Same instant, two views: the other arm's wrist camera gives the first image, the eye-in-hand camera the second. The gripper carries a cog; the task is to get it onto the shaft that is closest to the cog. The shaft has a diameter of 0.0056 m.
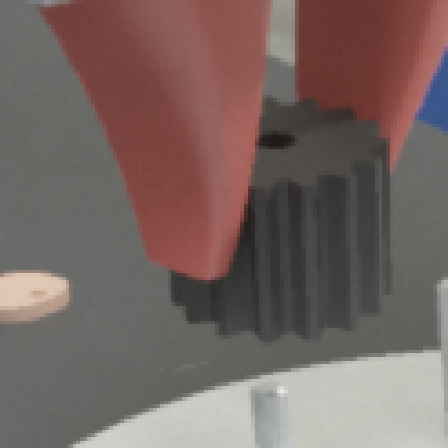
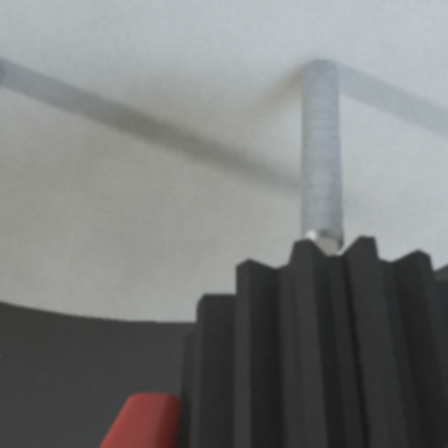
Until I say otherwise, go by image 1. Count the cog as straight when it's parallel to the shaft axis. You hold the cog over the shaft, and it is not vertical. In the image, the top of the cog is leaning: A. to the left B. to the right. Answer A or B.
B
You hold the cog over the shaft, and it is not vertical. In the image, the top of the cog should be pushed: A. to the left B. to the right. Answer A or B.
A
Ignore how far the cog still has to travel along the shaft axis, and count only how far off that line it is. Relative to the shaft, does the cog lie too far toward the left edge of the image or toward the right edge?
It lies too far toward the right edge.
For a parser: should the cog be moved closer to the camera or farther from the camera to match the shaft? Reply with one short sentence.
It should be moved farther from the camera.
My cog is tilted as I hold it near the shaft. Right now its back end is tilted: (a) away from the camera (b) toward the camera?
b
